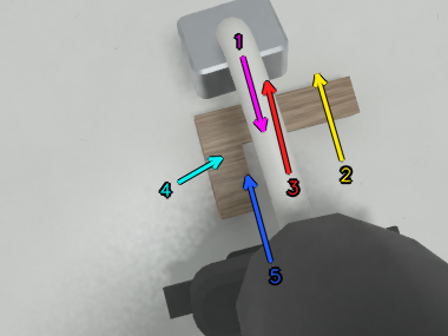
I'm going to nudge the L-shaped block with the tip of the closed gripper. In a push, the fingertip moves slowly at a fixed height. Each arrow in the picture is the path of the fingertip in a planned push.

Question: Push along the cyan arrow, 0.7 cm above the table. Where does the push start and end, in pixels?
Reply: From (179, 182) to (220, 158)

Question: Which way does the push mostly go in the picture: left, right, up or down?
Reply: right

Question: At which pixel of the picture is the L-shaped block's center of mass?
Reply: (261, 135)

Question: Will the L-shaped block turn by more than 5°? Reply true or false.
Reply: false
